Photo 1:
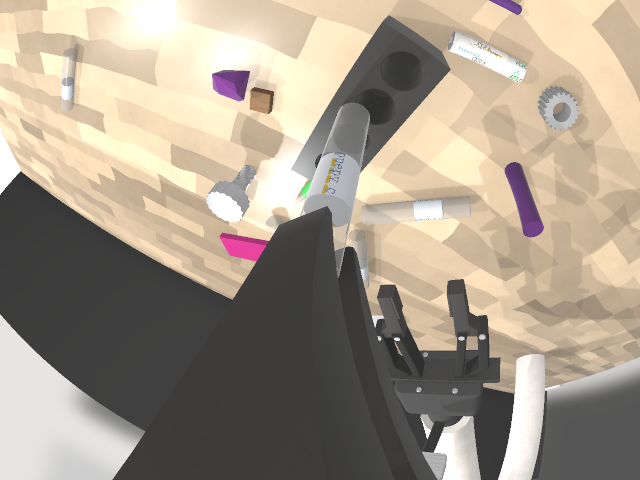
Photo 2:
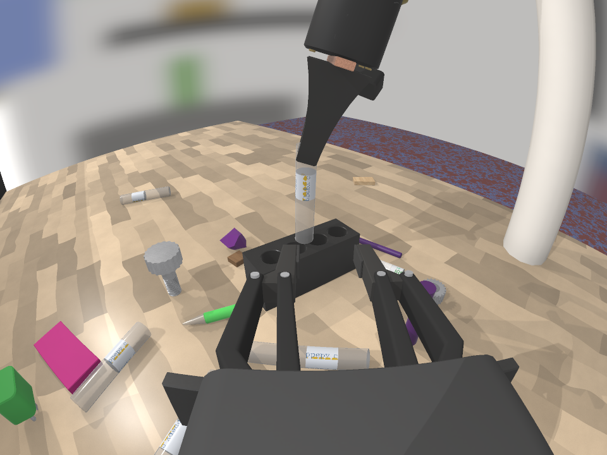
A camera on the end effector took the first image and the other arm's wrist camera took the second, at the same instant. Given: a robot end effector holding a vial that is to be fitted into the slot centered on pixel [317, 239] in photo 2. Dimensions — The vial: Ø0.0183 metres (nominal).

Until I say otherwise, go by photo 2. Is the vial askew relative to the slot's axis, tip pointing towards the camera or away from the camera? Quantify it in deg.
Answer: 4° away
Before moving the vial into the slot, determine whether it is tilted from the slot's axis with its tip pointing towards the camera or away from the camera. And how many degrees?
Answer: 4° away
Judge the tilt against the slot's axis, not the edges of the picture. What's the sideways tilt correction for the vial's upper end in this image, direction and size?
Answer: Left, 2°
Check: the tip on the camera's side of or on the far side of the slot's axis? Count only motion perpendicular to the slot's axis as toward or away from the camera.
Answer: camera's side
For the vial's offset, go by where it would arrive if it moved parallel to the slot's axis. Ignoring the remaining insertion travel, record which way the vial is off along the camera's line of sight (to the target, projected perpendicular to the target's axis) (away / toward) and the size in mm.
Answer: Toward, 1.3 mm
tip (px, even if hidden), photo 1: [354, 116]
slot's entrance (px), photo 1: [375, 107]
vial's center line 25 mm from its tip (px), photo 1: [347, 139]
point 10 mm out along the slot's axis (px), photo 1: [372, 114]
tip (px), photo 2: [304, 239]
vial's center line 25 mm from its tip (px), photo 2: [304, 218]
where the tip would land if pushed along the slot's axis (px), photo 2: [304, 239]
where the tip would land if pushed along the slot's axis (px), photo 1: [354, 115]
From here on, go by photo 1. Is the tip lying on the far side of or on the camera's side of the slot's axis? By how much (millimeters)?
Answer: 9.7 mm to the far side
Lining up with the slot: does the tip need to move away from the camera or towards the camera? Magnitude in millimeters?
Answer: 9.7 mm towards
